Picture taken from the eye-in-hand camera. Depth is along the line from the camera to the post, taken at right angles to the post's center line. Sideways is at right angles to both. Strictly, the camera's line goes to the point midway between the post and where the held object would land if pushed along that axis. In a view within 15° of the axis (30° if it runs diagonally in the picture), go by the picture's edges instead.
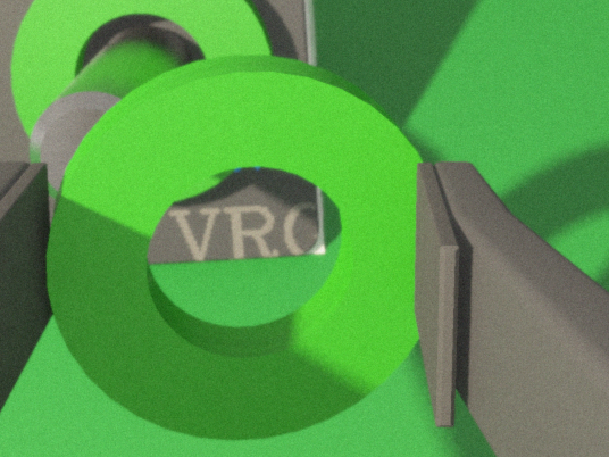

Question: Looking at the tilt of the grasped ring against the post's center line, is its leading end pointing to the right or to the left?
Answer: left

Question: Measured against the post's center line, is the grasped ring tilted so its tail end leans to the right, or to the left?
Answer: right

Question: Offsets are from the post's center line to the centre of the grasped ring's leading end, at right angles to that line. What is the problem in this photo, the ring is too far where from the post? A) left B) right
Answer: B

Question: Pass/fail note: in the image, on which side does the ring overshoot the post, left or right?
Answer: Right

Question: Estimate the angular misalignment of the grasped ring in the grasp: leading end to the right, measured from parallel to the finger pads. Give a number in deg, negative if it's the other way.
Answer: -9

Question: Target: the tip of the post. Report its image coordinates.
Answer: [89, 157]

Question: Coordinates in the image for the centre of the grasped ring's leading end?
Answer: [244, 237]

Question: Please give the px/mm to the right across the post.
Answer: 7.2

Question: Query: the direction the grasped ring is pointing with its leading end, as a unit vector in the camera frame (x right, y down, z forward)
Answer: [-0.16, -0.27, 0.95]

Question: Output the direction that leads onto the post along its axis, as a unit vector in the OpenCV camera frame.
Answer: [0.00, -0.22, 0.98]

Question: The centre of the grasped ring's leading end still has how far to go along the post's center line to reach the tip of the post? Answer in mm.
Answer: 18.8 mm

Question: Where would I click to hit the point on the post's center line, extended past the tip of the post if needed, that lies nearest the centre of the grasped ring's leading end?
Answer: [60, 200]

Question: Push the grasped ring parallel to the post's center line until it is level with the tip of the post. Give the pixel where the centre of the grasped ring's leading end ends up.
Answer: [253, 189]
